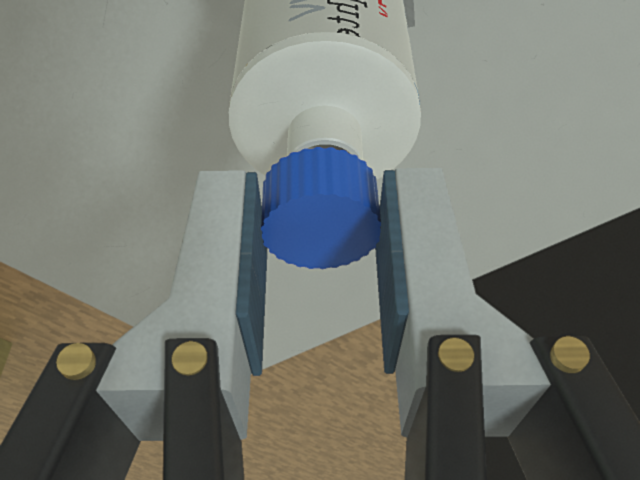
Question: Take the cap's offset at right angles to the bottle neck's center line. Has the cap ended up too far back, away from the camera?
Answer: No

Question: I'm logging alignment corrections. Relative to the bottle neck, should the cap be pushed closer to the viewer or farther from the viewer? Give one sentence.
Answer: It should be pushed farther from the viewer.

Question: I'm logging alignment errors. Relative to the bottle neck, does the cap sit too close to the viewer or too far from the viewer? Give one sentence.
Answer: It sits too close to the viewer.

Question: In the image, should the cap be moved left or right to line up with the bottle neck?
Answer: Right

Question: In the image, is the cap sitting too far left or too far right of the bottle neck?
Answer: Left

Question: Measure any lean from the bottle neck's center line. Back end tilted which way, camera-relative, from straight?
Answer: Away from the camera.

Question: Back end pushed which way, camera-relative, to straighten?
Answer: Toward the camera.

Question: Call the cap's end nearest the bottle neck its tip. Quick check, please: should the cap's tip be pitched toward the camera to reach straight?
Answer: No
